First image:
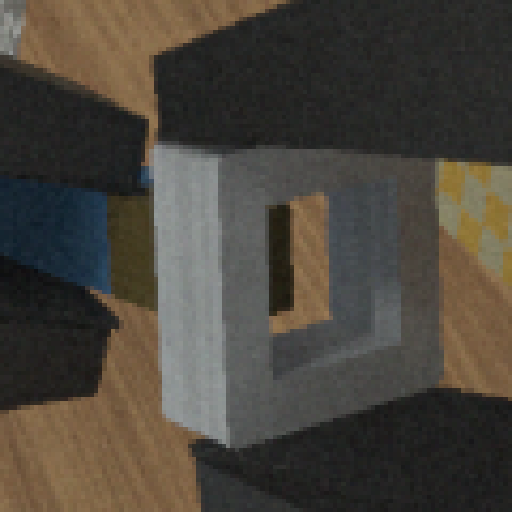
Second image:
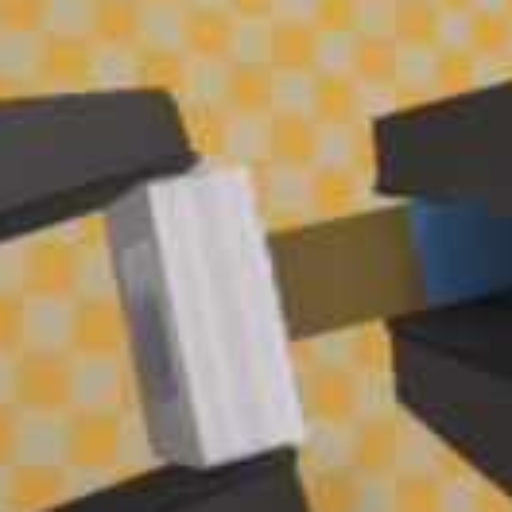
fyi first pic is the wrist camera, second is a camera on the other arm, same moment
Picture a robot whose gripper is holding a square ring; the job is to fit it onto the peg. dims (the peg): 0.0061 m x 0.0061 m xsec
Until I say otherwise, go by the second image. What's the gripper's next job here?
It's lined up and straight, so slide it straight on.

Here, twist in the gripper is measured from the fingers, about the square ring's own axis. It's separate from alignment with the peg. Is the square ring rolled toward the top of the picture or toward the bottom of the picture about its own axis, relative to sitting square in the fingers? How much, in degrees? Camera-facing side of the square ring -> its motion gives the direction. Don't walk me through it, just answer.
0 degrees

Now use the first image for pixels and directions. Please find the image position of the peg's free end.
(250, 266)

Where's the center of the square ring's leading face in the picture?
(264, 255)

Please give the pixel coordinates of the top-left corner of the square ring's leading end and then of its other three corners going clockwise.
(147, 140), (362, 100), (371, 359), (160, 421)

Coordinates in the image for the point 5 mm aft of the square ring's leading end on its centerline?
(325, 273)

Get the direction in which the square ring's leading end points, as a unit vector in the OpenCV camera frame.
[-0.56, -0.04, 0.83]

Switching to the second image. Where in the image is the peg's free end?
(250, 294)

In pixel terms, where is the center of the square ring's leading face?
(246, 304)

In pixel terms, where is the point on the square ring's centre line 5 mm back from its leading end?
(162, 324)

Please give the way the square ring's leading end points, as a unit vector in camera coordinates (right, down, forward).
[0.93, -0.16, 0.33]

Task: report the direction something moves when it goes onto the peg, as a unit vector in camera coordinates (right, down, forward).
[0.93, -0.16, 0.33]

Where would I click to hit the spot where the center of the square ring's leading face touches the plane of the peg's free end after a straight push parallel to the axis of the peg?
(248, 303)

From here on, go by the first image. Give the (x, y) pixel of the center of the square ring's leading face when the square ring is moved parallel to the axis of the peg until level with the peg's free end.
(262, 254)
